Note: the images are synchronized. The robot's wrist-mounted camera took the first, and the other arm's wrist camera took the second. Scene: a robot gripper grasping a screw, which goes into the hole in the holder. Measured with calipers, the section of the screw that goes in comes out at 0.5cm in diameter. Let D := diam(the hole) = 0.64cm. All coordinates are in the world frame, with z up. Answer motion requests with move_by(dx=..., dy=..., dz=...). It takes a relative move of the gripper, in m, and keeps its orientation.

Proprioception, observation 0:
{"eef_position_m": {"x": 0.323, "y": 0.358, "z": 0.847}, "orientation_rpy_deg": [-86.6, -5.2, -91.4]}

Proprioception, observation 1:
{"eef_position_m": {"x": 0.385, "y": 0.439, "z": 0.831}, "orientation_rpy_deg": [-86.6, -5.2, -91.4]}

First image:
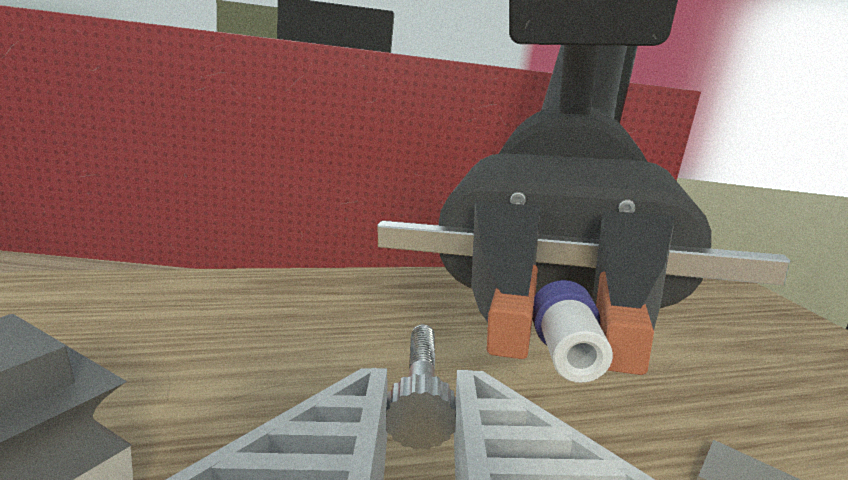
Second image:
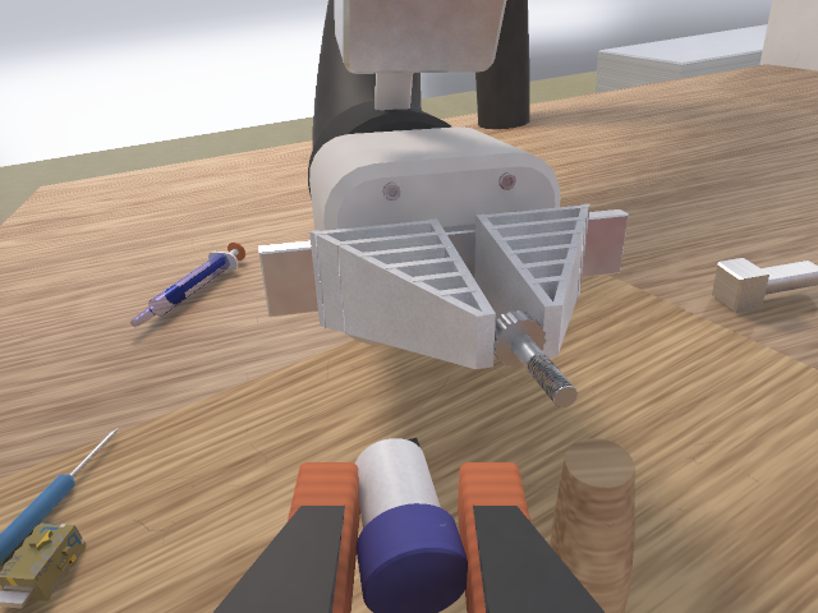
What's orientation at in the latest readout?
[-86.6, -5.2, -91.4]
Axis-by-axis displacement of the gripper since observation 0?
{"x": 0.062, "y": 0.081, "z": -0.016}
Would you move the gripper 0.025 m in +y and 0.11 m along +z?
move_by(dx=0.000, dy=0.025, dz=0.110)
